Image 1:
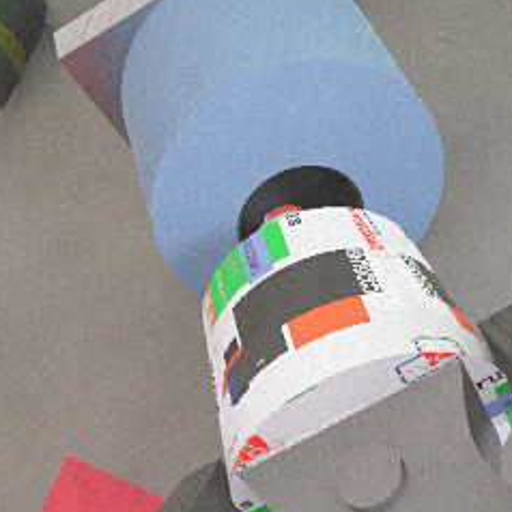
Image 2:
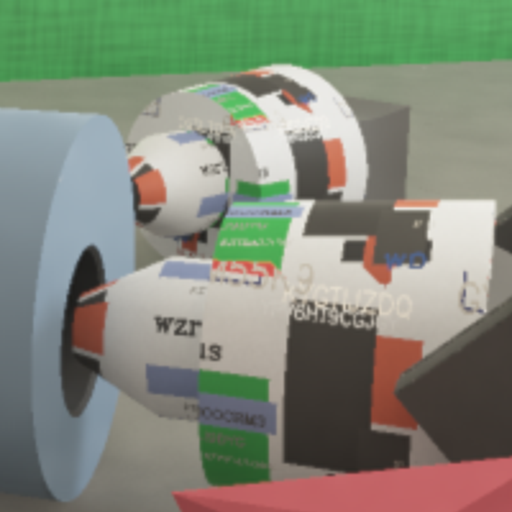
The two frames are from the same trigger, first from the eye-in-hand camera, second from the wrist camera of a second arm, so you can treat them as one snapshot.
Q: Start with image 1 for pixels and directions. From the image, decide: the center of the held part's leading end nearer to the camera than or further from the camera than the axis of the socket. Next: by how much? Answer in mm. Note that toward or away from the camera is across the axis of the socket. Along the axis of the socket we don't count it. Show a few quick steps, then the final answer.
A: Image 1: leading end at (285, 227), socket at (301, 223)
Image 2: leading end at (81, 327), socket at (84, 330)
Let g be the gap along the axis, d the offset away from image 1's camera, and s the offset to the right in image 1
s ≈ -3.9 mm
In image 1 it looks -0.7 mm out along the axis: 0.65 g + 0.76 d + 0.01 s = -0.7
In image 2 it looks -0.5 mm out along the axis: 0.97 g + 0.04 d + 0.24 s = -0.5
Solving: g = 0.5 mm, d = -1.3 mm
So: 1.3 mm nearer
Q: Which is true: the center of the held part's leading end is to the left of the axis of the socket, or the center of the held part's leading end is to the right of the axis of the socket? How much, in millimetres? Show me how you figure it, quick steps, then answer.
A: Leading end at (285, 227), socket at (301, 223)
Gap along the axis ≈ 0.5 mm
Pushed straight in, it lands at (284, 225)
Its miss has a component of 16.8 px to the left
Scale that way ≈ 4.25 px/mm
Offset = 16.8 / 4.25 = 4.0 mm
So: 4.0 mm left
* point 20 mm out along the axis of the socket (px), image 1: (326, 279)
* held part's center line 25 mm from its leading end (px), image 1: (314, 299)
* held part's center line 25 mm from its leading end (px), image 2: (221, 342)
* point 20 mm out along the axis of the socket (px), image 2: (194, 342)
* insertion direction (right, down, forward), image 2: [-0.95, -0.07, 0.31]
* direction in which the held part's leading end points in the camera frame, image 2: [-0.95, -0.06, 0.31]
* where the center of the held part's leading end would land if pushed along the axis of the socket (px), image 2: (79, 327)
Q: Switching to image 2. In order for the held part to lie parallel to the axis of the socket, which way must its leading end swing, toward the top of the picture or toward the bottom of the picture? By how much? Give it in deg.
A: 0 deg
